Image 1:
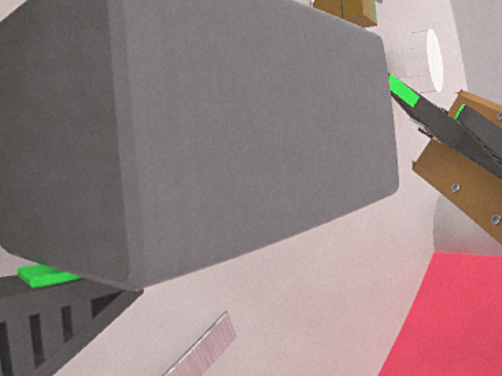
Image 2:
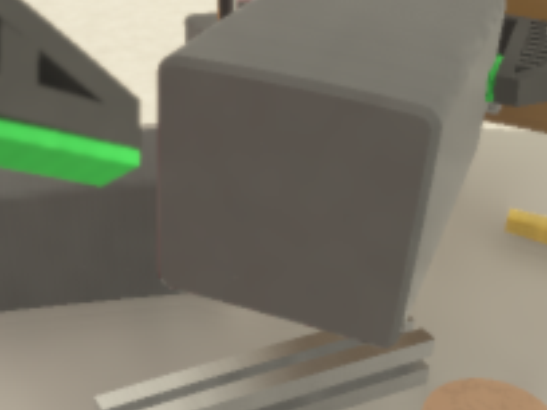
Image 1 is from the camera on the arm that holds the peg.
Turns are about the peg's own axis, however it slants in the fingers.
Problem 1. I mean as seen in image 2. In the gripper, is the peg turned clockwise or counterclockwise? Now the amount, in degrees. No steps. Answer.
6° clockwise
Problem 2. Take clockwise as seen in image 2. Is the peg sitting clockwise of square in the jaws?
Yes
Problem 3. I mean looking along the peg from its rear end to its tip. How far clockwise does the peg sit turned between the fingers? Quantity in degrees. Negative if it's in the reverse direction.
-6
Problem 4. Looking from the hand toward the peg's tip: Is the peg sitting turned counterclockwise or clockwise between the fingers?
Counterclockwise
